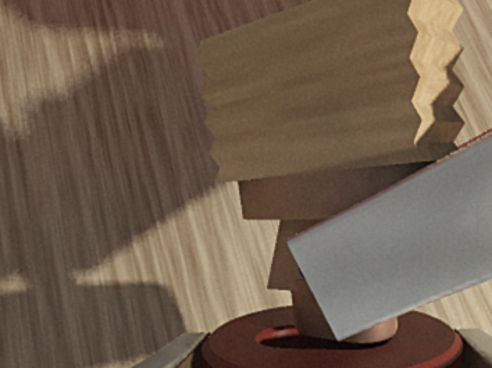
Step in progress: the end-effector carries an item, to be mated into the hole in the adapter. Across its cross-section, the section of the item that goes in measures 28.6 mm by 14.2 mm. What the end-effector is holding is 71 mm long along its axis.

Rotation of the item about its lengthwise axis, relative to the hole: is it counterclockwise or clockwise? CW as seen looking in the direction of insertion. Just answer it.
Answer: clockwise

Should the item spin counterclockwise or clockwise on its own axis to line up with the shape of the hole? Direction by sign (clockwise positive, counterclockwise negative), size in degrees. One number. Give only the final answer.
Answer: -29

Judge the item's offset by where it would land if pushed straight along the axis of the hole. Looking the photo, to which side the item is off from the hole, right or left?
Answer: Right

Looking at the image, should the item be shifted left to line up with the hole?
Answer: Yes

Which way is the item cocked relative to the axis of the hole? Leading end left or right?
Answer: right

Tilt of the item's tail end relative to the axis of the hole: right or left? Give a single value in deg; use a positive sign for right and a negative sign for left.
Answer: -4

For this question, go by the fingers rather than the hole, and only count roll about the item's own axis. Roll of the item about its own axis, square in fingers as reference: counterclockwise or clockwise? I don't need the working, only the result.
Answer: clockwise

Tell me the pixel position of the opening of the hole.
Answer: [323, 336]

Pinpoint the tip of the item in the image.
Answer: [344, 330]

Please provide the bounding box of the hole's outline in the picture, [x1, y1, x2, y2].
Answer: [259, 325, 387, 348]

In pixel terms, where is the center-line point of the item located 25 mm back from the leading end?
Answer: [335, 232]

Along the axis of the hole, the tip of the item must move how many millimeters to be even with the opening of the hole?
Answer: 1 mm

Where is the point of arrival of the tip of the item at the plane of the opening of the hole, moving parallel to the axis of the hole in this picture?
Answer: [344, 334]

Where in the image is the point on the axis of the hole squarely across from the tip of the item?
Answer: [323, 332]

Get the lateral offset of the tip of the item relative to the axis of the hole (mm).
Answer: 6
